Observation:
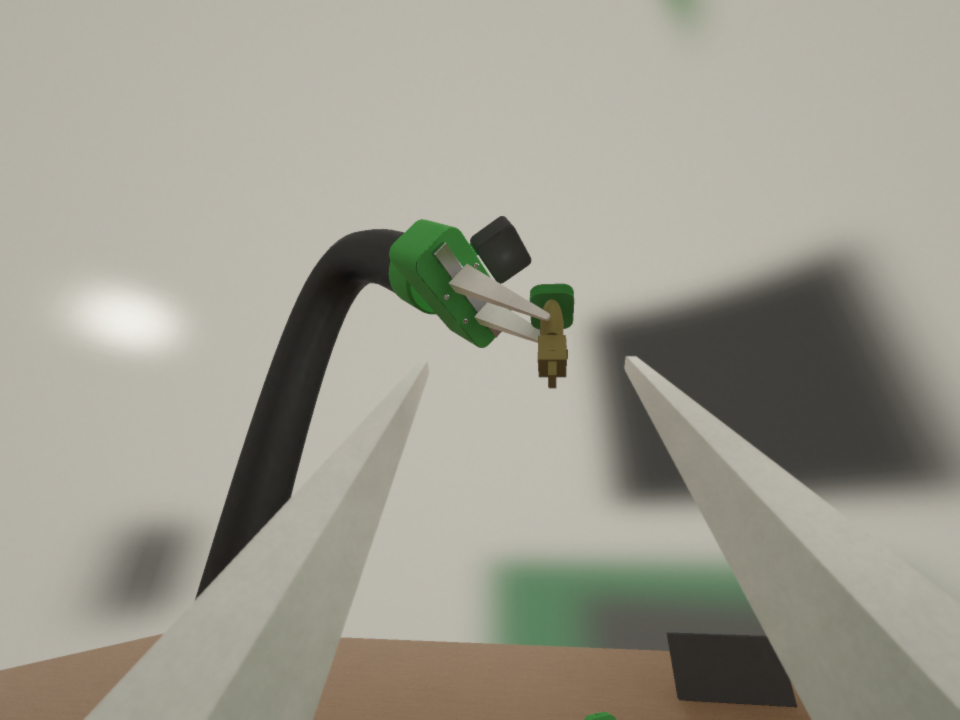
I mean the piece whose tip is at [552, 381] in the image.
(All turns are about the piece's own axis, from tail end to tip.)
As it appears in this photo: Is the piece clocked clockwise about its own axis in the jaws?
Yes
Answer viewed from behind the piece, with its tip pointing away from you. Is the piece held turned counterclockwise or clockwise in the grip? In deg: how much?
Counterclockwise, 19.3 degrees
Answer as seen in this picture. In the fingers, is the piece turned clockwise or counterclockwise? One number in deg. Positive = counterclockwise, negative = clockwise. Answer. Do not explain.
-19.3
